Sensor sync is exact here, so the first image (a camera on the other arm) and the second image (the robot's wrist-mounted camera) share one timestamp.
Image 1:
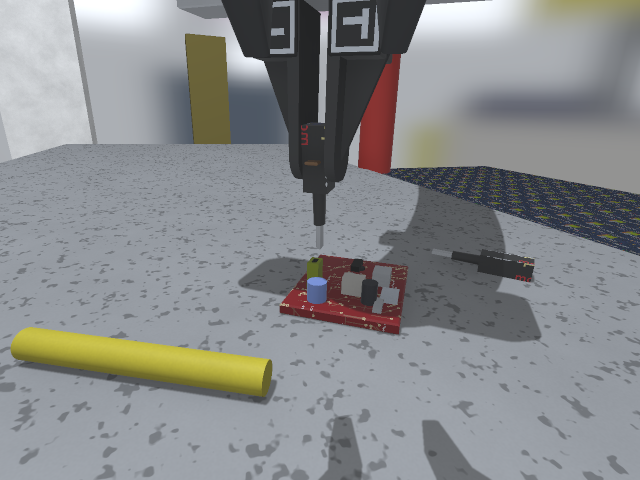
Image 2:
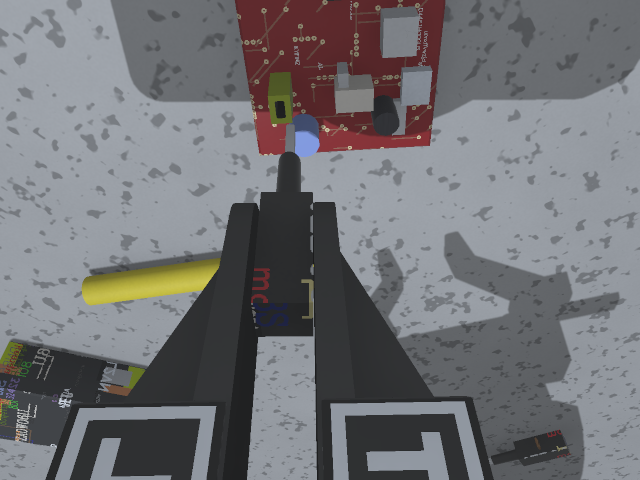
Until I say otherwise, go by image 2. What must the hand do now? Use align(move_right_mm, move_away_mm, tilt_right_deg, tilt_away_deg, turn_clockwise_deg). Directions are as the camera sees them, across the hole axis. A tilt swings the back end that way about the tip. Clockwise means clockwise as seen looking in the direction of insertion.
align(-2.6, -1.3, 0, -5, -3)

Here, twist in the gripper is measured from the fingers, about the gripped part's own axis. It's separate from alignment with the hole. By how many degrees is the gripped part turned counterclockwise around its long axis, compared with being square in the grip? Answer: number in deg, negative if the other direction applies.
0.0
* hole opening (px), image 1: x=315, y=260
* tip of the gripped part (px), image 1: x=319, y=247
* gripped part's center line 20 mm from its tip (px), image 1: x=319, y=201
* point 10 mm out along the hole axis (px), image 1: x=315, y=238
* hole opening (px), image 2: x=280, y=109
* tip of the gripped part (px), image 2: x=290, y=131
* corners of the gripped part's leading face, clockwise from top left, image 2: x=286, y=124, x=294, y=124, x=295, y=139, x=286, y=139
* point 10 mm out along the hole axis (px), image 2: x=278, y=132
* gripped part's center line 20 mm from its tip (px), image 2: x=288, y=194
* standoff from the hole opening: 7 mm
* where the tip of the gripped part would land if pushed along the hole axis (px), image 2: x=291, y=115
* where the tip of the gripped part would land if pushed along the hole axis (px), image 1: x=319, y=262

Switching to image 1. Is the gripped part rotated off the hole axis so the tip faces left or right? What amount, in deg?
2.2 deg right

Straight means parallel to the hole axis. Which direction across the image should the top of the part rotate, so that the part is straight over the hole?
Right
